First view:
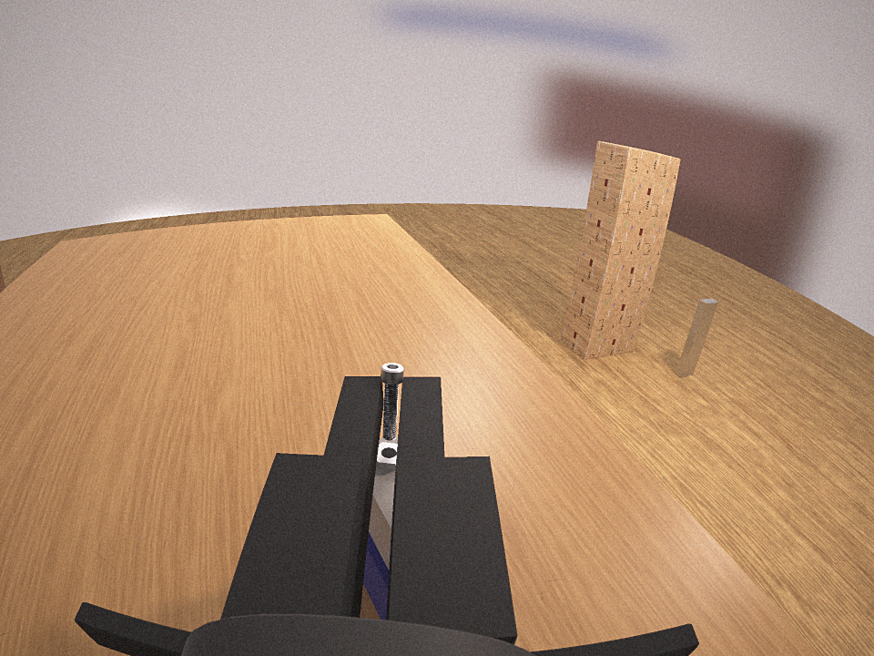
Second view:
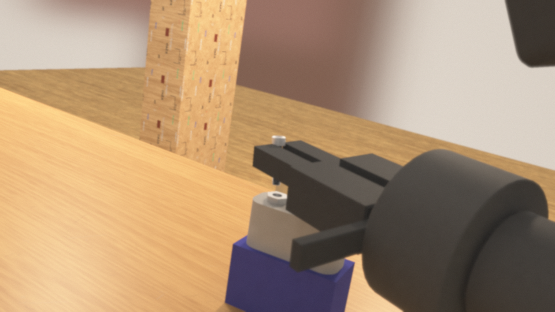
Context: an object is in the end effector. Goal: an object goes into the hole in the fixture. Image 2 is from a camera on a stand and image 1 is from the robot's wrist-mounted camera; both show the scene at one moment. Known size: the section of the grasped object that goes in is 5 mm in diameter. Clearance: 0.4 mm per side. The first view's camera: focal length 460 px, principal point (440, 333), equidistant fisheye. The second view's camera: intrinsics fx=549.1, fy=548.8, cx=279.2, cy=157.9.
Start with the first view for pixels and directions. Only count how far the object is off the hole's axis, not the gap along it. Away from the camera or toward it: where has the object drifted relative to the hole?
Away from it
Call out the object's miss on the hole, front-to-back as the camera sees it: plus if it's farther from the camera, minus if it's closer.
+2.3 mm
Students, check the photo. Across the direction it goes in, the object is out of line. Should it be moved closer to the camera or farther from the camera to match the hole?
Closer
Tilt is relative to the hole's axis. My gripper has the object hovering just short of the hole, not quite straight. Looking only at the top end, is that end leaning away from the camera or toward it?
Away from the camera.
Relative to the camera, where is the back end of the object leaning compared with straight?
Away from the camera
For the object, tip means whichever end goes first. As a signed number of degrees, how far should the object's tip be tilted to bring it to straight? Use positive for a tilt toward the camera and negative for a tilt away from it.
-10°
